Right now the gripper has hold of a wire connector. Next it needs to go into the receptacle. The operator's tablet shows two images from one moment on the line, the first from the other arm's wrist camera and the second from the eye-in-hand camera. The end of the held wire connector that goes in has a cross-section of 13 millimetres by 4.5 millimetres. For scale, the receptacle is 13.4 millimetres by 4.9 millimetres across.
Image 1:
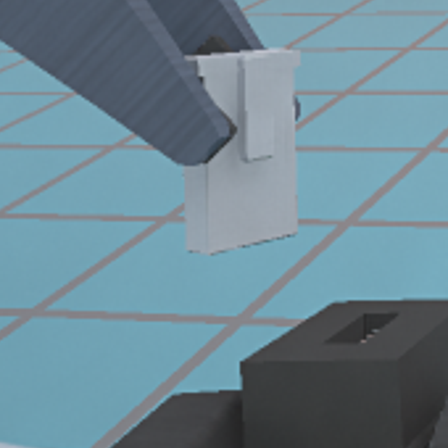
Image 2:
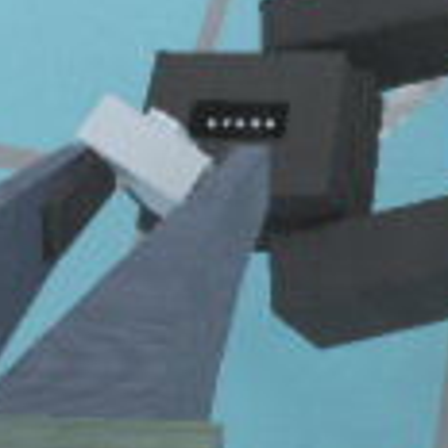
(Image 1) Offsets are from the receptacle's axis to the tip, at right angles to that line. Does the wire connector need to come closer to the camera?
Yes.

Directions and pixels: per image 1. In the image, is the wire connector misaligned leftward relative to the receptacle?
Yes

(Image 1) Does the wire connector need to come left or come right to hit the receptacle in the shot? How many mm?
Right, 13.1 mm
